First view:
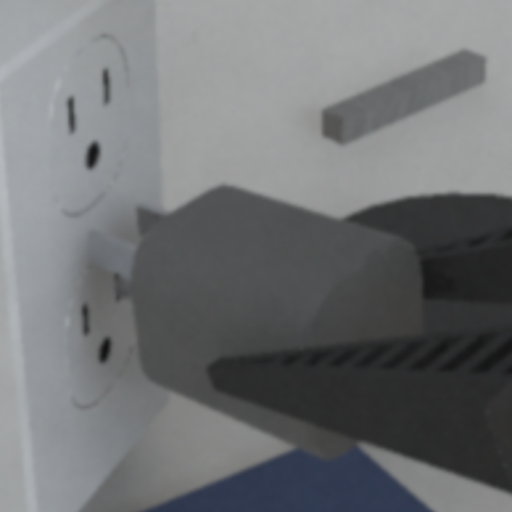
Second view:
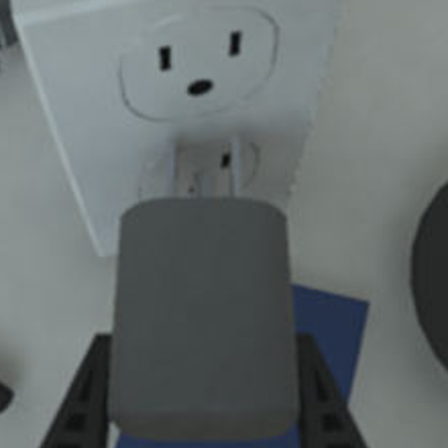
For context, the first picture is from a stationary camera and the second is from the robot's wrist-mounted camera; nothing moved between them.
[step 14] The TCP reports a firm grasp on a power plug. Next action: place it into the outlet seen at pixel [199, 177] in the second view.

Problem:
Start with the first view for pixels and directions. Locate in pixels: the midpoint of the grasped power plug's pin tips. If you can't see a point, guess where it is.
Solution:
(117, 256)
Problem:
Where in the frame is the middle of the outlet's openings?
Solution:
(103, 325)
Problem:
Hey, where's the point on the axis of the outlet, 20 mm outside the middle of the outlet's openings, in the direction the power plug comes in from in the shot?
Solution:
(197, 350)
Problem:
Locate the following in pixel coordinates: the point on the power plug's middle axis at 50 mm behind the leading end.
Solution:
(336, 338)
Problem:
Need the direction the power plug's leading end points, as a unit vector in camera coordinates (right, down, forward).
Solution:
[-0.68, -0.24, 0.70]
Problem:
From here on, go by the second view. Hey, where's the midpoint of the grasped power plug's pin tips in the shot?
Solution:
(203, 158)
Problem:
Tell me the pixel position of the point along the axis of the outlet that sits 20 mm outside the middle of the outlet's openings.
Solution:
(222, 253)
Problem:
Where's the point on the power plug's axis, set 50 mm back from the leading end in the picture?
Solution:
(203, 394)
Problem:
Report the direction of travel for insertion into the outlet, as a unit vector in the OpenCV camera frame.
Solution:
[-0.27, -0.80, 0.54]
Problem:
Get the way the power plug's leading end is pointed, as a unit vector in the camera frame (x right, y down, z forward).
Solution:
[0.00, -0.78, 0.62]
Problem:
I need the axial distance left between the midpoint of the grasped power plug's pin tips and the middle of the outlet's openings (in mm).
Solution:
4.2 mm
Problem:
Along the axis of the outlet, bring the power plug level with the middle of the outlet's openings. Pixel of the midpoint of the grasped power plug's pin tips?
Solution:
(198, 142)
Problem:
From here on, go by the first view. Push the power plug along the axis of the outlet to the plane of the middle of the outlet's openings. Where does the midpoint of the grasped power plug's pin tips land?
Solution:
(97, 251)
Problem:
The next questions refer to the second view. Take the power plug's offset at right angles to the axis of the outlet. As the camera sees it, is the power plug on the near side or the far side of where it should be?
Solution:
the near side
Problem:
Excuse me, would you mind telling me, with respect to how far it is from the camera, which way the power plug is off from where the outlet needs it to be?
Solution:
Too near the camera
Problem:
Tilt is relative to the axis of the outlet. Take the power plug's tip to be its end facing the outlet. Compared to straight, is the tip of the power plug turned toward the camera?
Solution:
No
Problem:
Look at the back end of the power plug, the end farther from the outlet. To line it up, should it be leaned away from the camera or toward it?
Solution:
Away
